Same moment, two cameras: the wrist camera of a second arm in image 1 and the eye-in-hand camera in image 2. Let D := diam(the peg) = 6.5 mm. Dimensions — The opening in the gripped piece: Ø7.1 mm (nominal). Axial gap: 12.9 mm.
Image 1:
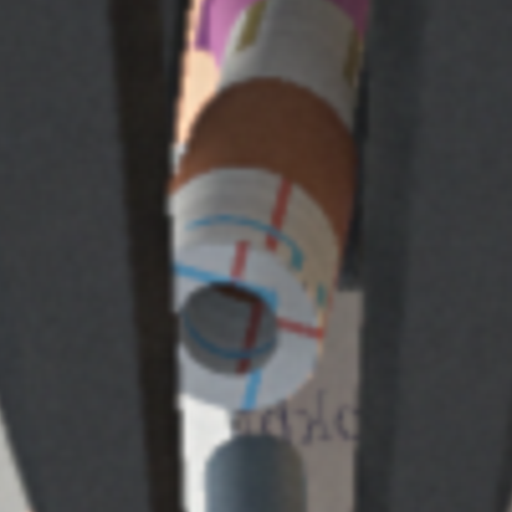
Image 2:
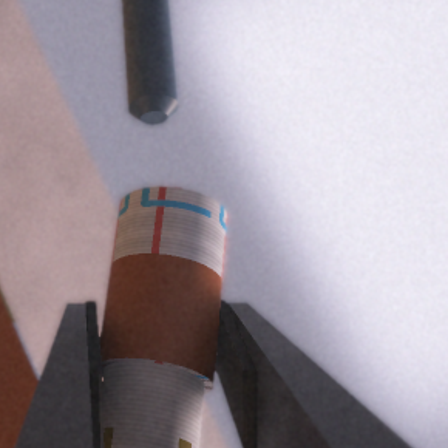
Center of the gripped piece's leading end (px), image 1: (228, 329)
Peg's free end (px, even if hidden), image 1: (254, 458)
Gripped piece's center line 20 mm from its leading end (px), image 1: (269, 171)
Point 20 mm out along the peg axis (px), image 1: (246, 268)
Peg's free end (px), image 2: (154, 118)
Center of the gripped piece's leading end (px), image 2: (173, 209)
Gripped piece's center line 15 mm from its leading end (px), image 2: (159, 327)
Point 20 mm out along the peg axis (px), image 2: (165, 264)
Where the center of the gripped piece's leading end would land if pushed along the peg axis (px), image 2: (165, 118)
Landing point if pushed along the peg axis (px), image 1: (232, 455)

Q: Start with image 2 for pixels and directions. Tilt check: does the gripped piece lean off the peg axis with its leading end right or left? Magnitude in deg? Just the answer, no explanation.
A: 10° right

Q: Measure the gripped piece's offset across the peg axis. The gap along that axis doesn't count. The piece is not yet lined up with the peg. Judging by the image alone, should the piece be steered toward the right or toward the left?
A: Toward the left

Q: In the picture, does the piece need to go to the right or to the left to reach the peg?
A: It needs to go to the left.
